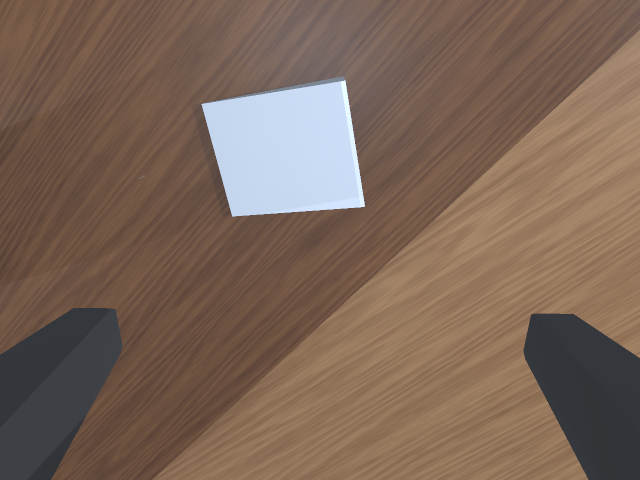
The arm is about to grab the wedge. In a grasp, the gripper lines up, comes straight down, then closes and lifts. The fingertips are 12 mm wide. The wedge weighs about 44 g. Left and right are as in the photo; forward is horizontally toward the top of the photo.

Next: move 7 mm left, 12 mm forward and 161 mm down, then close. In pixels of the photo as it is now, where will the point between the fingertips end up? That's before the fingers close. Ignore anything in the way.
[311, 134]

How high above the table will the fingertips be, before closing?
-15 mm

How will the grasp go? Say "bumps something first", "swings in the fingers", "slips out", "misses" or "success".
bumps something first

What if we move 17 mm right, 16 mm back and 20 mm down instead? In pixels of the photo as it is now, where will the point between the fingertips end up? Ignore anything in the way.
[385, 336]

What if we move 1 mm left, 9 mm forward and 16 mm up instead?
[318, 336]
